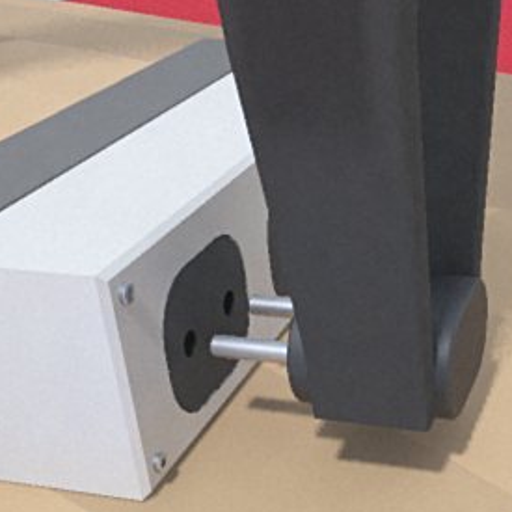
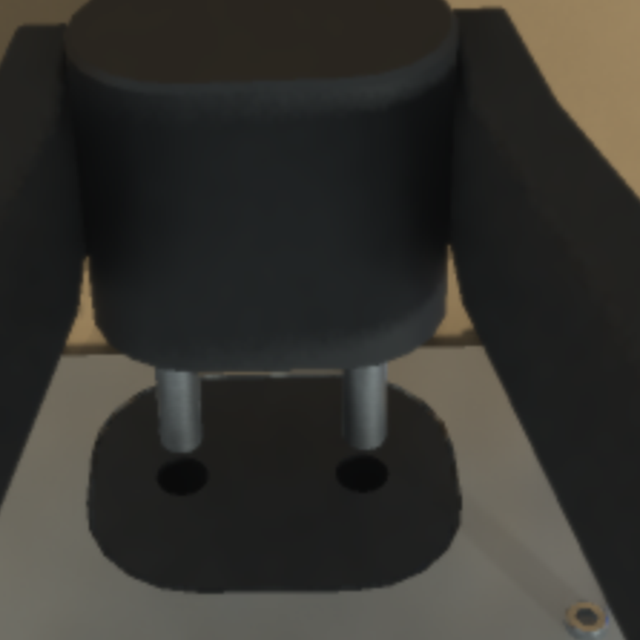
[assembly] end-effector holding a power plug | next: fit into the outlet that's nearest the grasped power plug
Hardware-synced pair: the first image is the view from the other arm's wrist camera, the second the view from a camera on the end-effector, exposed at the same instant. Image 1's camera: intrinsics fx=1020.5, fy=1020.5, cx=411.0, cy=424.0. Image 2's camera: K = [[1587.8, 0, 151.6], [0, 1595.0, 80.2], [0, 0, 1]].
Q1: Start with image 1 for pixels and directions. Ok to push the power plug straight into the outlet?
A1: Yes. It's lined up and straight, so slide it straight in.
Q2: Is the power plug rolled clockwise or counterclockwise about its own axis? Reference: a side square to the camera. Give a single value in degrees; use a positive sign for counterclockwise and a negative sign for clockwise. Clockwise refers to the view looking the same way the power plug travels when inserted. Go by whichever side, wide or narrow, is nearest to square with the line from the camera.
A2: +28.7
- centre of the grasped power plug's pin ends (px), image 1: (233, 324)
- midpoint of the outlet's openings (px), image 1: (210, 322)
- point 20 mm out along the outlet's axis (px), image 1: (300, 331)
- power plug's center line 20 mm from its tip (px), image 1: (325, 333)
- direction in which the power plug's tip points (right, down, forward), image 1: [-0.96, -0.11, 0.24]
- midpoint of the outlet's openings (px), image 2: (271, 474)
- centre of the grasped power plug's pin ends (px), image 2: (272, 439)
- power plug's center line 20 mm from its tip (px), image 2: (267, 288)
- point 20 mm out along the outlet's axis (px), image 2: (266, 328)
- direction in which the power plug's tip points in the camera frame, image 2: [0.06, 0.85, 0.52]
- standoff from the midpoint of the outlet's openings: 5 mm
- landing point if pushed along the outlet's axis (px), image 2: (273, 476)
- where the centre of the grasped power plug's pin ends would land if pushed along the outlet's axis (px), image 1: (209, 321)
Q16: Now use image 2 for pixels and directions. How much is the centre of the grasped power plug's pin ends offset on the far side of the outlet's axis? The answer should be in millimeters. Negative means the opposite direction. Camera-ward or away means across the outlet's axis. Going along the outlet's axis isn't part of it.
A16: 0
